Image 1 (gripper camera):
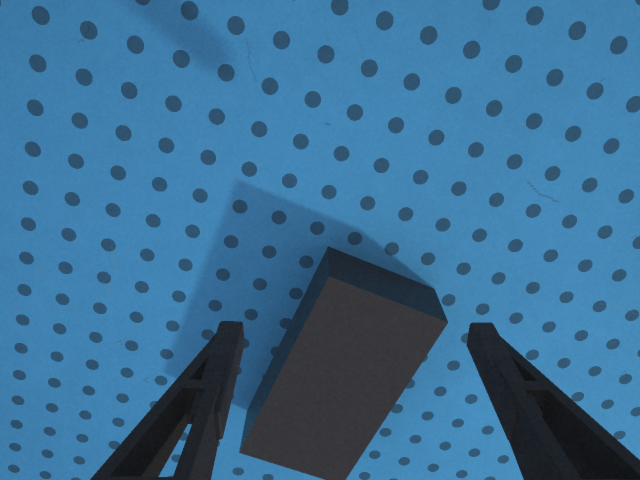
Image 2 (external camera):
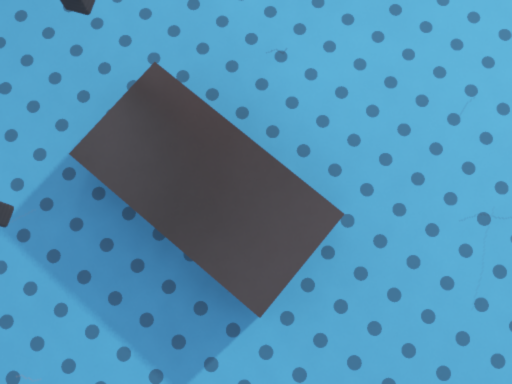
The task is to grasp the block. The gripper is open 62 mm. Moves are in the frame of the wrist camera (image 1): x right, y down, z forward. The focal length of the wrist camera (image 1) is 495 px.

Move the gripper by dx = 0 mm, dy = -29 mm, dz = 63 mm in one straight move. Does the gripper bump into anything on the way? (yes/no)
yes
